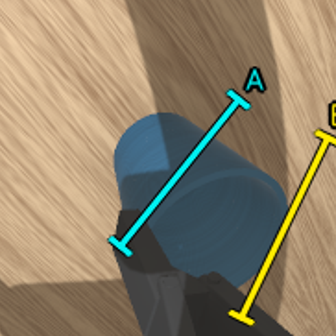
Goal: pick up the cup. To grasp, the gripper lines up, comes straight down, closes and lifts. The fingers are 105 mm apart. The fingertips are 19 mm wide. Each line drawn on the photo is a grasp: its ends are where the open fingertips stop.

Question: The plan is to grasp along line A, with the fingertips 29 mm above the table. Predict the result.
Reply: It's held firmly, and lifts cleanly.
